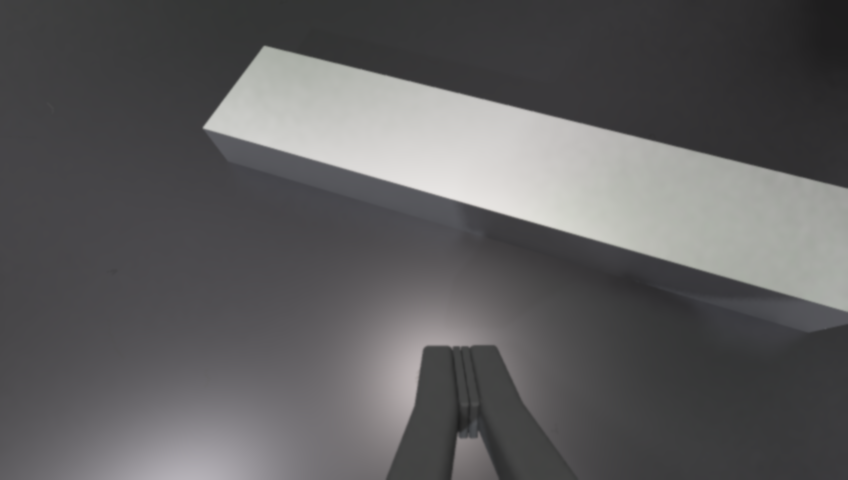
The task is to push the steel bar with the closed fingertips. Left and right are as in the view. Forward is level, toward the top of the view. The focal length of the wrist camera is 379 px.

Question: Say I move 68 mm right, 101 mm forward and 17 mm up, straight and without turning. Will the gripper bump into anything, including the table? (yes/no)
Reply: yes

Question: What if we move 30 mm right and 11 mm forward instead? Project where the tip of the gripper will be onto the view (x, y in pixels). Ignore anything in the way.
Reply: (564, 320)

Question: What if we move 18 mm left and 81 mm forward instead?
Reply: (401, 128)
